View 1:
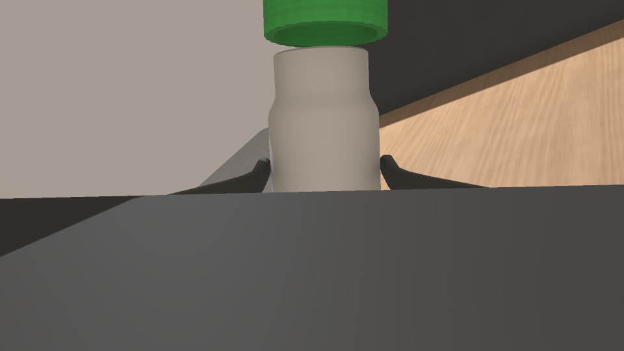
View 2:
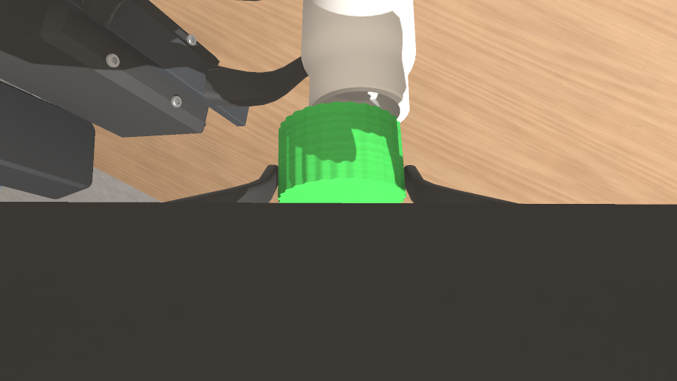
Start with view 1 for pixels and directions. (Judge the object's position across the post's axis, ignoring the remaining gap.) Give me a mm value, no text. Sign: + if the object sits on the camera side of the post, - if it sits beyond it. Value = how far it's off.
7.2
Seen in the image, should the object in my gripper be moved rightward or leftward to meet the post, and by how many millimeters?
Leftward, 1.8 mm
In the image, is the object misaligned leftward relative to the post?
No
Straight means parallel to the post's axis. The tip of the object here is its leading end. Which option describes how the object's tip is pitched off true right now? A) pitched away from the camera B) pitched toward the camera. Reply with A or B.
B
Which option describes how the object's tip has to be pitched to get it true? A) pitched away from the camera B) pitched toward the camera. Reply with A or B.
A
